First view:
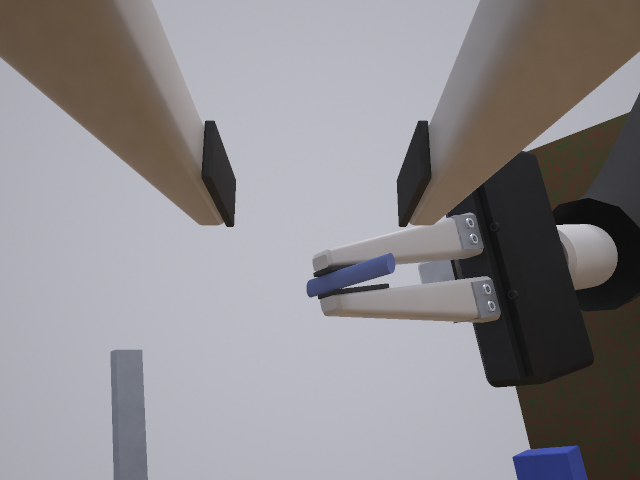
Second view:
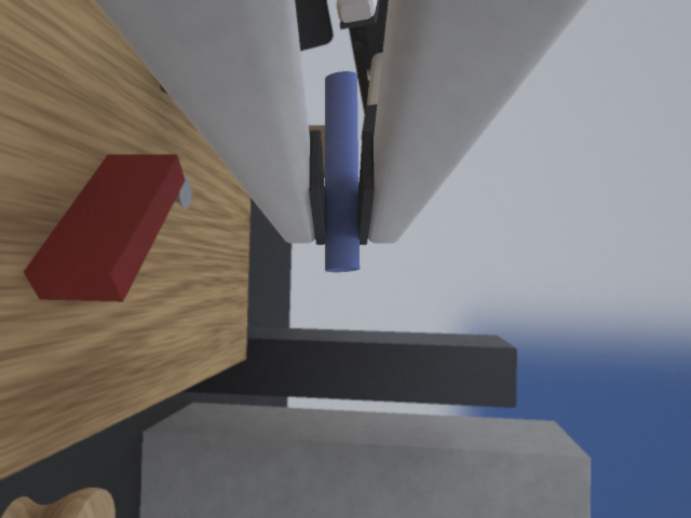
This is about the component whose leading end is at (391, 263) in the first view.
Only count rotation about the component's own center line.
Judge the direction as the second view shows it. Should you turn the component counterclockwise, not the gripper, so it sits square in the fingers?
No

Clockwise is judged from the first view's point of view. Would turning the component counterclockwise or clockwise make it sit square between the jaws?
Counterclockwise

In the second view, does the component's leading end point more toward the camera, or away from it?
Away

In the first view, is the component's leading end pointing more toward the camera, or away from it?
Toward
